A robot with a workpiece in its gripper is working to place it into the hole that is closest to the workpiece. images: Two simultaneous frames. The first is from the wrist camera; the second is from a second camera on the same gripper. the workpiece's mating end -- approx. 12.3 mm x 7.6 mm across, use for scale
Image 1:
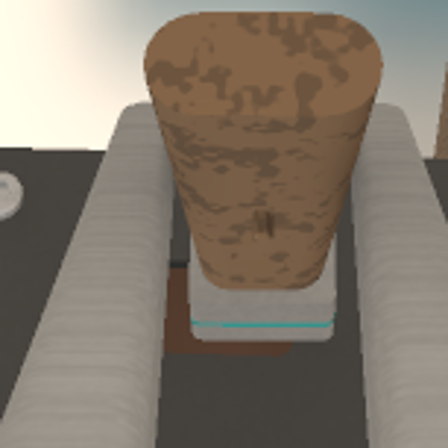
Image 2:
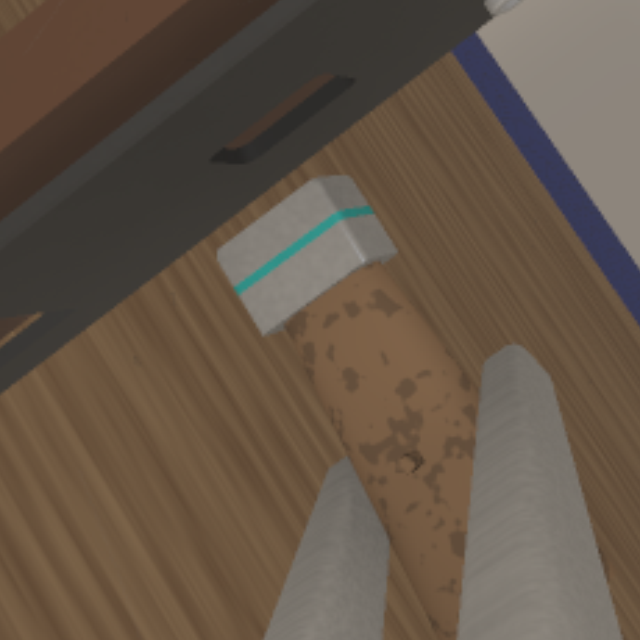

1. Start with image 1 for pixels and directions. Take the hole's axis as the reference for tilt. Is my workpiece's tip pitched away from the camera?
No.
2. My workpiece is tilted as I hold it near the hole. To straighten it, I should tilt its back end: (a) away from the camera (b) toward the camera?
b
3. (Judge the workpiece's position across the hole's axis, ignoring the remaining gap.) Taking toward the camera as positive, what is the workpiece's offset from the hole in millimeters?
2.5 mm
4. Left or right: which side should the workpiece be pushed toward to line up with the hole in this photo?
left
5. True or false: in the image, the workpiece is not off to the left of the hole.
True
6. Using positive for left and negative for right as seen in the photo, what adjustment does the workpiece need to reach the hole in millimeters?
+3.8 mm
